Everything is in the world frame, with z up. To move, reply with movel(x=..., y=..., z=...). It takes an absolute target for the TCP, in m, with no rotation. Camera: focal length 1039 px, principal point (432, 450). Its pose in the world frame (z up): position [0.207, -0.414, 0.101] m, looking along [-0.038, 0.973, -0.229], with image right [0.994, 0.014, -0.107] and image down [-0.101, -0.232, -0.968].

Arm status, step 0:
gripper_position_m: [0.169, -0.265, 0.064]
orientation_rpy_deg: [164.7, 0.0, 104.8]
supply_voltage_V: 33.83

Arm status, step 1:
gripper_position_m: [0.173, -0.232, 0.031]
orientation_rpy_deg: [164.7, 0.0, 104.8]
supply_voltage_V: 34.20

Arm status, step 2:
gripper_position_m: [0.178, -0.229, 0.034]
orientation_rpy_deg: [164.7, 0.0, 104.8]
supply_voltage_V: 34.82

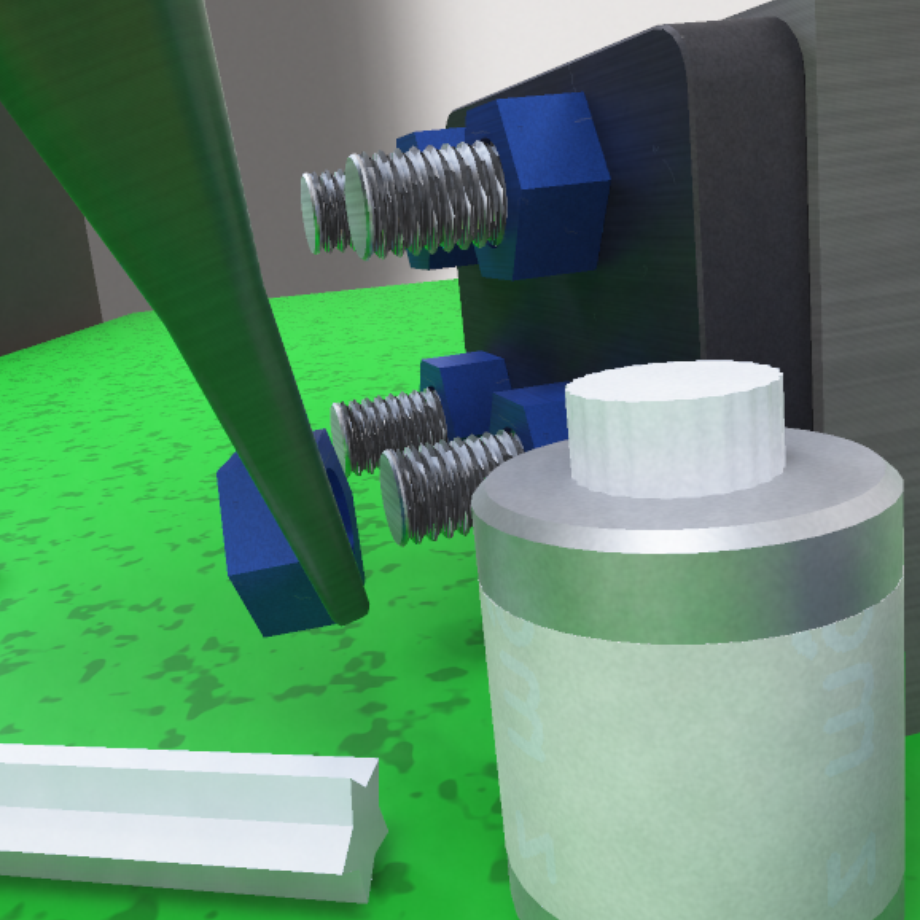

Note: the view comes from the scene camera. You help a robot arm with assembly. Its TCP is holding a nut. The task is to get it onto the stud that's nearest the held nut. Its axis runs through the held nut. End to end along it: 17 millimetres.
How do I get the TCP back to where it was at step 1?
movel(x=0.173, y=-0.232, z=0.031)

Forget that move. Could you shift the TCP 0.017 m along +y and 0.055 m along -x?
movel(x=0.123, y=-0.212, z=0.034)
